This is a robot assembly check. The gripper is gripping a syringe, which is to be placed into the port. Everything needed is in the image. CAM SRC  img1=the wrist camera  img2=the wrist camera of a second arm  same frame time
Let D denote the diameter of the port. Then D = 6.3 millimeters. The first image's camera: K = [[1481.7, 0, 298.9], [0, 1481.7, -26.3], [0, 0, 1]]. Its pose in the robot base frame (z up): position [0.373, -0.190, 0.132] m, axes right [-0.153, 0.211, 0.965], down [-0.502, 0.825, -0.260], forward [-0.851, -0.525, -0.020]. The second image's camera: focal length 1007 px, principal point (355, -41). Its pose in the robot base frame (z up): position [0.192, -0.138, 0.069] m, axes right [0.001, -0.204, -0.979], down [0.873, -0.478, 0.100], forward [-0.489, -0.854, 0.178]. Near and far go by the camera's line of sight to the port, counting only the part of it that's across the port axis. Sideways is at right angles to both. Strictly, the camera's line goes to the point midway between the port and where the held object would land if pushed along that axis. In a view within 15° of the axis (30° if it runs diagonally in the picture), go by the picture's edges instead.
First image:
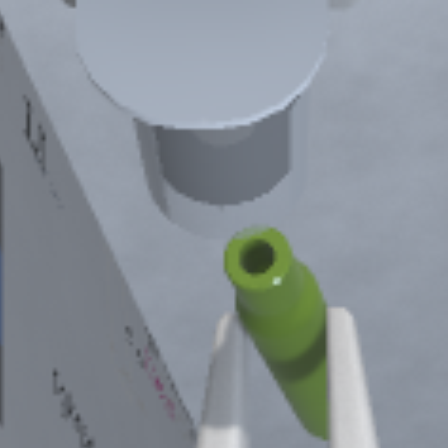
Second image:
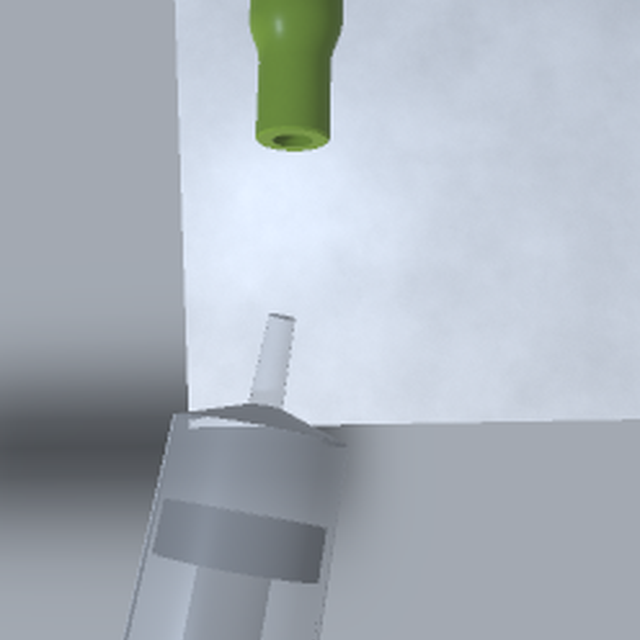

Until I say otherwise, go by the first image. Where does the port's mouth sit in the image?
(256, 256)
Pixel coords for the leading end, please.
(230, 201)
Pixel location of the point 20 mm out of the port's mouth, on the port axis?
(233, 210)
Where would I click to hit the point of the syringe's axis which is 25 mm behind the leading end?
(224, 131)
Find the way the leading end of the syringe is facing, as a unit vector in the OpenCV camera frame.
[-0.01, 0.51, 0.86]
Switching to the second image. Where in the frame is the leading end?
(282, 316)
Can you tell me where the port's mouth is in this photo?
(292, 140)
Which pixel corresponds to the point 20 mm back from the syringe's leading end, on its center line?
(252, 474)
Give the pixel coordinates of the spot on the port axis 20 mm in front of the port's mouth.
(289, 274)
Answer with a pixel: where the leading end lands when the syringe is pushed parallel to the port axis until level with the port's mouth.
(287, 138)
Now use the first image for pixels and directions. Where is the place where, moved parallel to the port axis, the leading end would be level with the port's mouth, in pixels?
(261, 262)
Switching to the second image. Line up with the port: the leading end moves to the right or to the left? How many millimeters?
Right, 0.8 mm
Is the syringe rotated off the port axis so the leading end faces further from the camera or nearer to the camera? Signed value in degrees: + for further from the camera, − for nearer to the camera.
0
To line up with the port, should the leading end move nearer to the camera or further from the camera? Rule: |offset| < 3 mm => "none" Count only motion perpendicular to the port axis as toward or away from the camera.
none
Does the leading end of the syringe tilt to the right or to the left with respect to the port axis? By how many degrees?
Right, 9°
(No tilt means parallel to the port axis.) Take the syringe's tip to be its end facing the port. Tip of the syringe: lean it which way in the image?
Left
